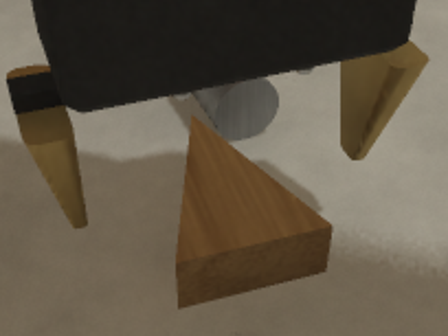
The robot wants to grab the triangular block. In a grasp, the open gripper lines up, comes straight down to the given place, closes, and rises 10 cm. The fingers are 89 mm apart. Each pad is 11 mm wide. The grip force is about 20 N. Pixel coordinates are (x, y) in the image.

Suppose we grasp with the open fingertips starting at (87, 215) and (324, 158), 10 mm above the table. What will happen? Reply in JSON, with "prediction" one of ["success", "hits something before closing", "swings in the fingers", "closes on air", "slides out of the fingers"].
{"prediction": "success"}
